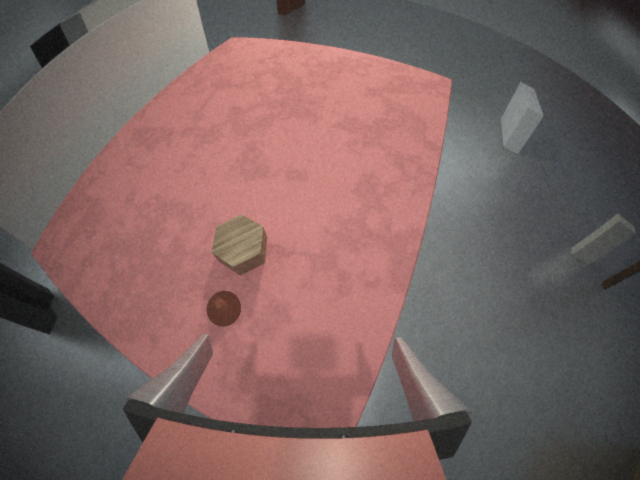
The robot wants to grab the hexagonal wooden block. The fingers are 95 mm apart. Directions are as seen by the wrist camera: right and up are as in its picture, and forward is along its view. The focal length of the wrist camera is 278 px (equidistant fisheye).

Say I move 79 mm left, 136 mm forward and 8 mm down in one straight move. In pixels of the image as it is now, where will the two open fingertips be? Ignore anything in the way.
(191, 299) and (278, 303)

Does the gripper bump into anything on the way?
No.
